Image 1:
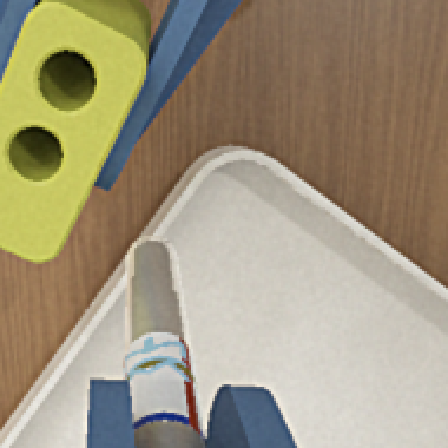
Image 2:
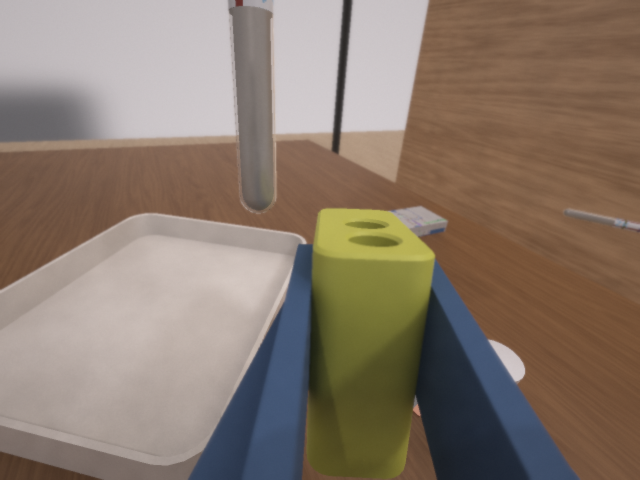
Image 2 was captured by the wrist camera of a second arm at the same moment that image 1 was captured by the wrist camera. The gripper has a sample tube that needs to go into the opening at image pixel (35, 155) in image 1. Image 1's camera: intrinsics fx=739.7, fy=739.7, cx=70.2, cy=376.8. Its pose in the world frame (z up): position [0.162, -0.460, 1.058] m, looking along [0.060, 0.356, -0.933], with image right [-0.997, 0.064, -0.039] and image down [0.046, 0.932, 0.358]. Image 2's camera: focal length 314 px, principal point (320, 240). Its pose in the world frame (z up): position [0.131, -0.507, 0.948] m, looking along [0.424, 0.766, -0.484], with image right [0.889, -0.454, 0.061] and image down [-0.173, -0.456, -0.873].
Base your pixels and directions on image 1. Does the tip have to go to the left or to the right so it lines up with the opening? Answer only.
left

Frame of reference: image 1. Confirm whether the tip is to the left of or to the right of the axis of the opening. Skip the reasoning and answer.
right

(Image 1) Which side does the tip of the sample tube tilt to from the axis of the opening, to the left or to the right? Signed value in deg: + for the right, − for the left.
-1

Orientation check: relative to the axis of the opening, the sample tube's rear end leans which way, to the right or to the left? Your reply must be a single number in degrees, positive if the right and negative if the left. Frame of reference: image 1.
1

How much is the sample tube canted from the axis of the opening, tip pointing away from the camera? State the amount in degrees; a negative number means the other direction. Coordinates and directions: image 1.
4

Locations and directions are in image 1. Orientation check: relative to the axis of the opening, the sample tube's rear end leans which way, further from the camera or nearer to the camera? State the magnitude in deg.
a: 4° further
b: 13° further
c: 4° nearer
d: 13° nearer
c

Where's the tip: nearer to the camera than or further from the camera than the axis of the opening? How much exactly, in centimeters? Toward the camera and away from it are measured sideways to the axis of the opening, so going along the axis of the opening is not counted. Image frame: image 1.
1.37 cm further
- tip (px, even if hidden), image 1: (151, 252)
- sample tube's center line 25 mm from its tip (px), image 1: (154, 304)
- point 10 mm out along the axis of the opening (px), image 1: (26, 173)
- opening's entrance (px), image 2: (365, 223)
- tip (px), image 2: (258, 212)
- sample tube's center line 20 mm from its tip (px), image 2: (255, 135)
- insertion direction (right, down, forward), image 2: [-0.04, 0.96, 0.27]
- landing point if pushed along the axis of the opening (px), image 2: (258, 213)
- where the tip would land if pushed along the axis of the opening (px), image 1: (151, 252)

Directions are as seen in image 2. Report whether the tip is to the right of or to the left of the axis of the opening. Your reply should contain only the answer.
left
